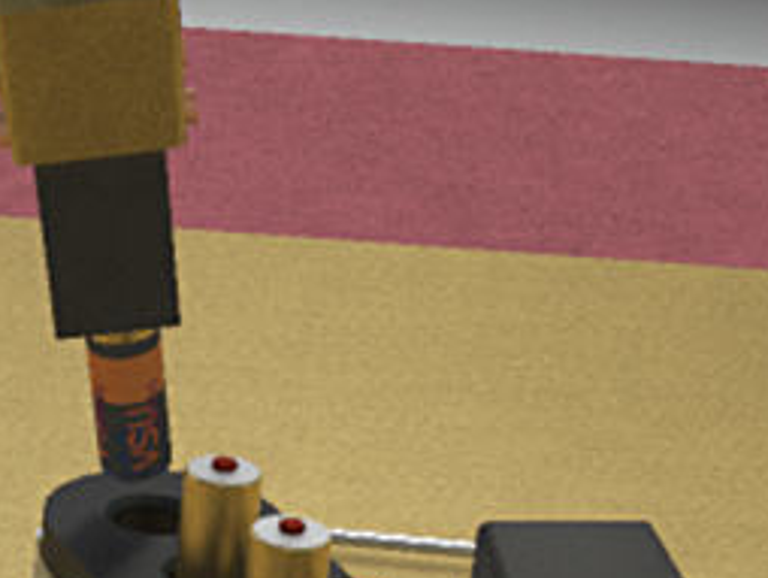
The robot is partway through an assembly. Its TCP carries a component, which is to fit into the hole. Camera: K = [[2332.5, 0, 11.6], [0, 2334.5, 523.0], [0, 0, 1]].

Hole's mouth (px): (154, 514)
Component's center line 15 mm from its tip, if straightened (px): (145, 364)

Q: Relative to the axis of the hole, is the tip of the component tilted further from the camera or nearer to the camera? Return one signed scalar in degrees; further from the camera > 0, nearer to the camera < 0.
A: 12

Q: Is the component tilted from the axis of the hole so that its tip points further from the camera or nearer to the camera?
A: Further
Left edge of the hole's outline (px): (112, 510)
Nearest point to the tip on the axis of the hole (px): (158, 466)
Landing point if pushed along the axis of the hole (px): (132, 510)
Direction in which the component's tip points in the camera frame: [0.12, 0.80, 0.59]
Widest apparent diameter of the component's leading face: 71 px
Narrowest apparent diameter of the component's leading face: 40 px

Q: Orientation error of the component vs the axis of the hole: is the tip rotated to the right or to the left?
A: Right
